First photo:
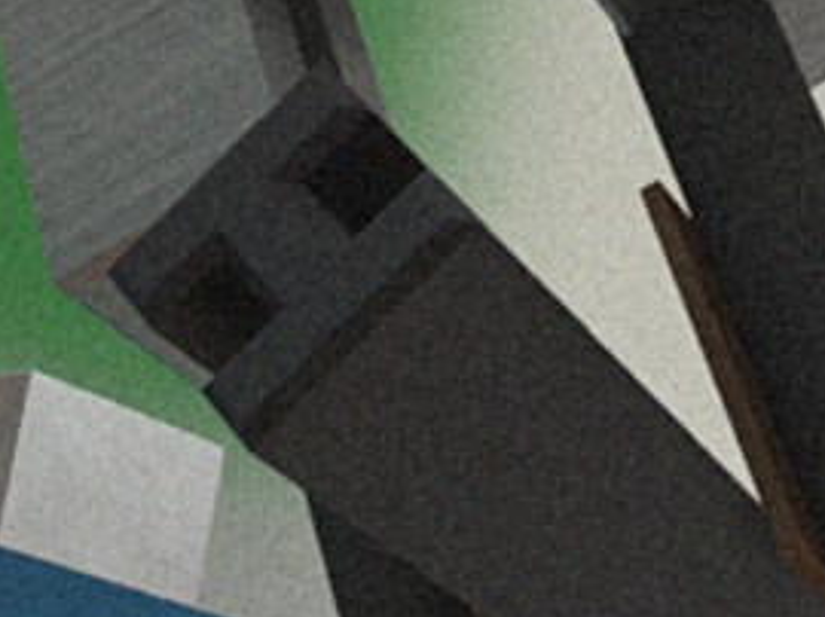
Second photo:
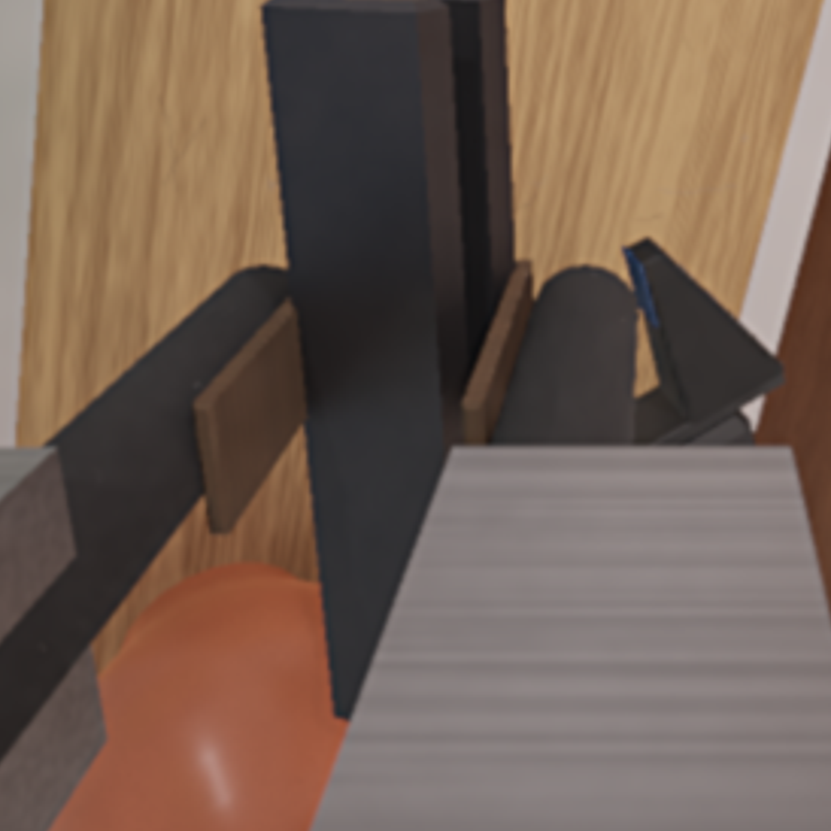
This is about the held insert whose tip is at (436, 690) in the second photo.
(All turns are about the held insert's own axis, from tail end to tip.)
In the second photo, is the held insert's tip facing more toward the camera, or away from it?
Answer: away
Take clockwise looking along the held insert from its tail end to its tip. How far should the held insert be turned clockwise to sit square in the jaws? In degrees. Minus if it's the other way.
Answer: -19.3
